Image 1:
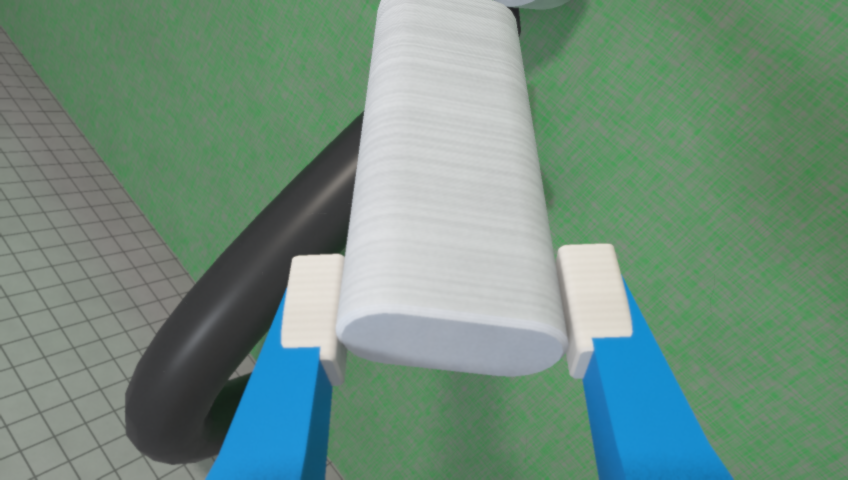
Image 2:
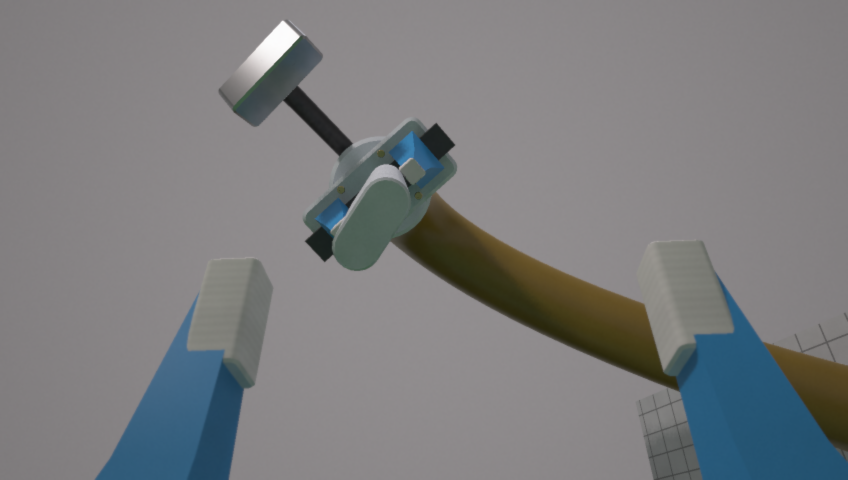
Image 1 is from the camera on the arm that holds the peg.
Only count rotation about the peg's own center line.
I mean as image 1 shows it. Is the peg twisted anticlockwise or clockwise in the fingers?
clockwise
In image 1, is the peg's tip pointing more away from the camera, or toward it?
away
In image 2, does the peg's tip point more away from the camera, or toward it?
toward
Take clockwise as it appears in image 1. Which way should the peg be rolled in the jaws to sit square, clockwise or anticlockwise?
anticlockwise
